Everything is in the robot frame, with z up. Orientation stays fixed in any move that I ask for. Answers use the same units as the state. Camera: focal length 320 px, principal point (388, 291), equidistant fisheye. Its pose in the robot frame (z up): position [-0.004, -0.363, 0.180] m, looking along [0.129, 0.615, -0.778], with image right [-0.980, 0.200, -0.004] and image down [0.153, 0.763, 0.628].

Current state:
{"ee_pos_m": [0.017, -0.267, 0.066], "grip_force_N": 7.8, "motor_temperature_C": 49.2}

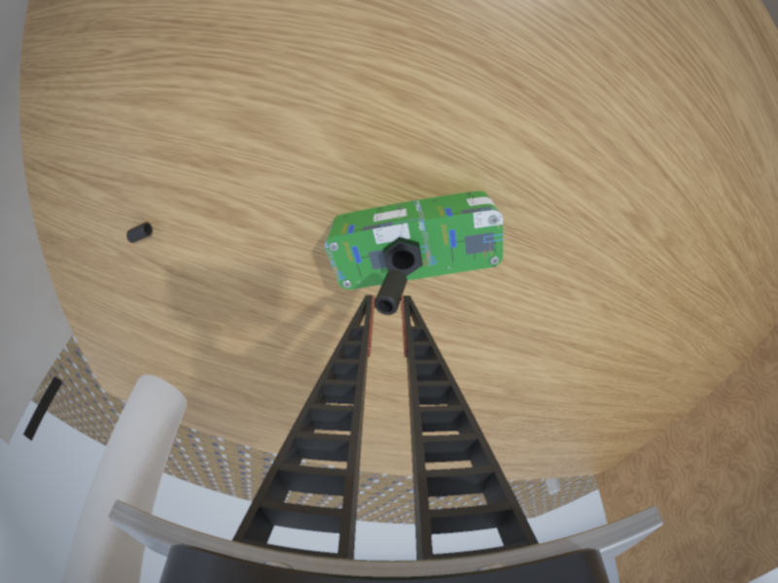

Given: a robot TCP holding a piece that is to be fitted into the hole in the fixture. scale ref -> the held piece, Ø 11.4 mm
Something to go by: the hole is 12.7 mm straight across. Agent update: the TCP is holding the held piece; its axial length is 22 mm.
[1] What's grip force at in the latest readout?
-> 7.8 N
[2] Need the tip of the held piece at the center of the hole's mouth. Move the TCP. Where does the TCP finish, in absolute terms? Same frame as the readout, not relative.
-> [0.013, -0.268, 0.051]
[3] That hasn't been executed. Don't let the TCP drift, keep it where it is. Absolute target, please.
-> [0.017, -0.267, 0.066]
